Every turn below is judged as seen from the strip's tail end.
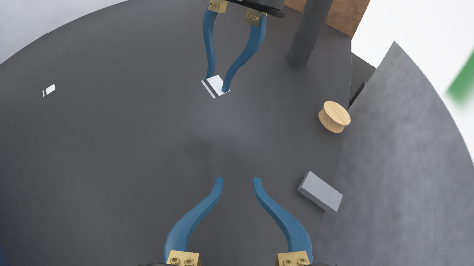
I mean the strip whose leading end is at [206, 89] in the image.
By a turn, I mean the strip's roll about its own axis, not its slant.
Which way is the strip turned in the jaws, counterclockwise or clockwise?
counterclockwise

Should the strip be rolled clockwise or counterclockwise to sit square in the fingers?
clockwise
